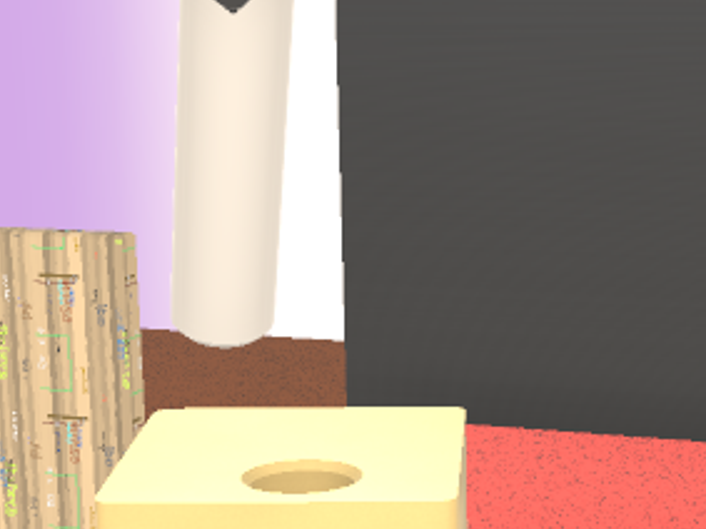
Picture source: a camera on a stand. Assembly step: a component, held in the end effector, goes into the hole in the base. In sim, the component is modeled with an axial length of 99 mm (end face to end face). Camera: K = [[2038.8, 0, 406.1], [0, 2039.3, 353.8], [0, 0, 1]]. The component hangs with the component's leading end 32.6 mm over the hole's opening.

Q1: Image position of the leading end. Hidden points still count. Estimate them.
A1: [222, 325]
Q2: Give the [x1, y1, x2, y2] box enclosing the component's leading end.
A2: [180, 303, 264, 347]
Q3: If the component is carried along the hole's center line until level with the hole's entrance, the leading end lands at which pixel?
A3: [228, 478]
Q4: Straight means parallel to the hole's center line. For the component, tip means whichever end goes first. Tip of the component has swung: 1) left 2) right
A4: 1
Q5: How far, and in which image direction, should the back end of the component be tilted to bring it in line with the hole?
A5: 5° to the left
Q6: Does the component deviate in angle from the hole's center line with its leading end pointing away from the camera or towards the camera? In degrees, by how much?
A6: 20° away
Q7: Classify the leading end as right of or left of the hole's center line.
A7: left
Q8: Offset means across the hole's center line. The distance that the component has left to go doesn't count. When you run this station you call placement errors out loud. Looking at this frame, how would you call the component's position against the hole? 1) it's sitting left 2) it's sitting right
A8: 1
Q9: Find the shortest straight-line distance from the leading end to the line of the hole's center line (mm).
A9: 15
